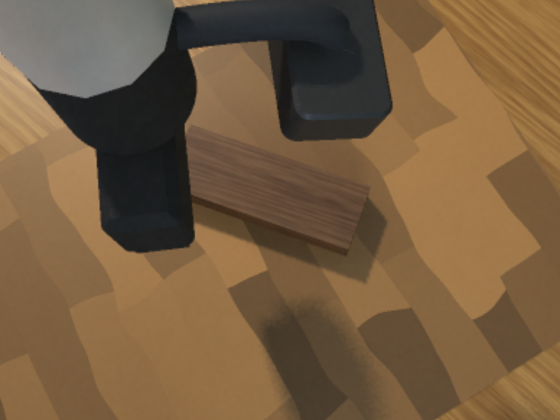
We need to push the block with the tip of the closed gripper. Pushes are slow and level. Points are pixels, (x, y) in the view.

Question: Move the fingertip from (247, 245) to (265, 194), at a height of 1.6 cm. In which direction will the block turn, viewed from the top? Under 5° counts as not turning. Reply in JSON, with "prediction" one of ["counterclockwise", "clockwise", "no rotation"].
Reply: {"prediction": "no rotation"}

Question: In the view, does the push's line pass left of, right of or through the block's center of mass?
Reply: Through it

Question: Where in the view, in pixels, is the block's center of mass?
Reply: (268, 190)

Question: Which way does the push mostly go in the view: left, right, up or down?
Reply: up
